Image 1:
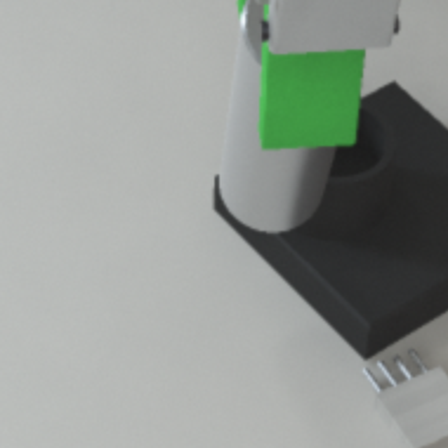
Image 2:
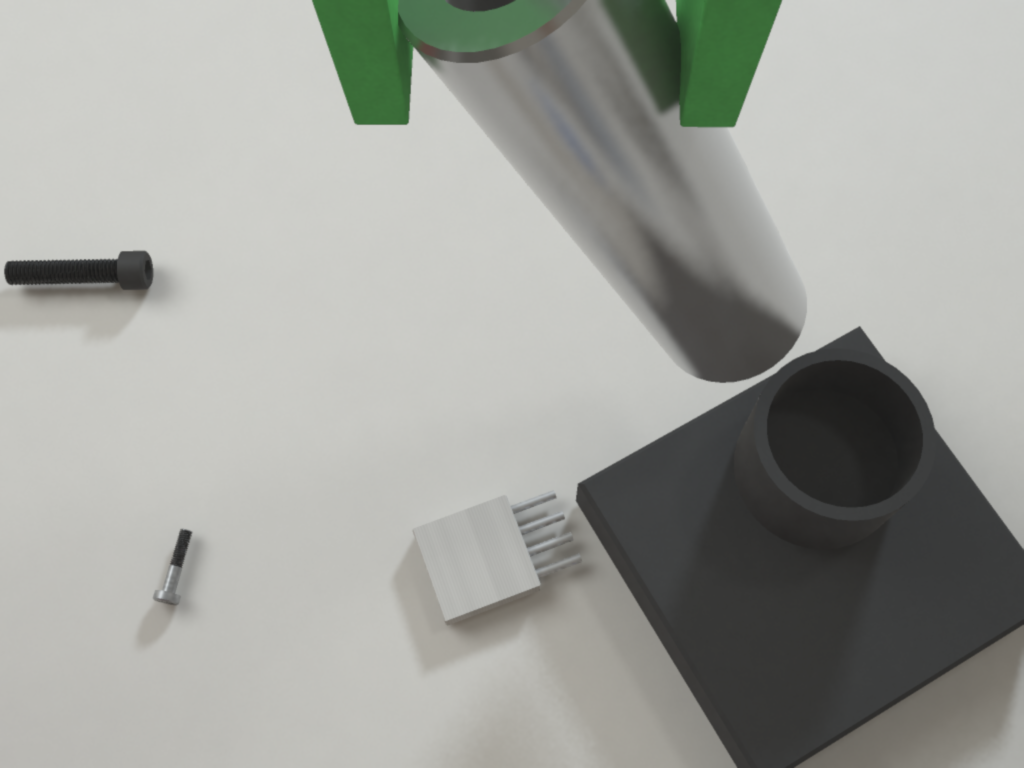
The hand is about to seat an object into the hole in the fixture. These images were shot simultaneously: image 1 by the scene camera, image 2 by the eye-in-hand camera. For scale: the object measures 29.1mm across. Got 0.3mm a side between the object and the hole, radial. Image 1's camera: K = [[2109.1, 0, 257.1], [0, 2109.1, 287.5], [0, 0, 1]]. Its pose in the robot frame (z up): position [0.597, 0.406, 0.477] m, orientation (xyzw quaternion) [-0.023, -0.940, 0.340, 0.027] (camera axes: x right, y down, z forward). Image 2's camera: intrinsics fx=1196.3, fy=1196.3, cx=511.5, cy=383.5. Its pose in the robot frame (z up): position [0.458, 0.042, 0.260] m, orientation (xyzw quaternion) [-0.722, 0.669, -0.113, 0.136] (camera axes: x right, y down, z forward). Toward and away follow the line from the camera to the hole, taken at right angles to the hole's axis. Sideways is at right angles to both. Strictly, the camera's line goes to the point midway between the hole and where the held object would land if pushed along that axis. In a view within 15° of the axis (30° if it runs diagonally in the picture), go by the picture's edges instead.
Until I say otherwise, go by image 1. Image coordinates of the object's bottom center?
[271, 182]
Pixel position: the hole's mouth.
[335, 139]
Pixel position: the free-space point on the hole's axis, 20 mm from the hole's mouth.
[340, 89]
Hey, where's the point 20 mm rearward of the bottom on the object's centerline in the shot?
[277, 156]
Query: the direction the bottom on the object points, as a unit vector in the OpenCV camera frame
[-0.06, 0.29, 0.95]
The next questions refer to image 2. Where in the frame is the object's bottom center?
[730, 311]
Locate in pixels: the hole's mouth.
[844, 432]
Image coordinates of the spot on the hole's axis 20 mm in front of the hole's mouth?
[872, 396]
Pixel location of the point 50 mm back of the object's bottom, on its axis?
[650, 187]
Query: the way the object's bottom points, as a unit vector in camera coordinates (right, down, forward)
[0.41, 0.34, 0.85]
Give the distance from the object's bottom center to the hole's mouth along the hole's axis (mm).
7.5 mm
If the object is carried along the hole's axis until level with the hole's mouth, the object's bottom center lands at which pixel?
[725, 327]
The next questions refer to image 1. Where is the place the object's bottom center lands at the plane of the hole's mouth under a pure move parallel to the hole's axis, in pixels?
[270, 200]
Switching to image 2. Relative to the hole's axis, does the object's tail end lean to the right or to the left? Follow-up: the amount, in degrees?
left, 20.3 degrees
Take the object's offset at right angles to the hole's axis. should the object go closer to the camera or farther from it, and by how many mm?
closer to the camera, 7.9 mm
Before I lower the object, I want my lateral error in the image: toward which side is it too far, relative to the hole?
The left.
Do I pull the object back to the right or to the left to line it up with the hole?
right
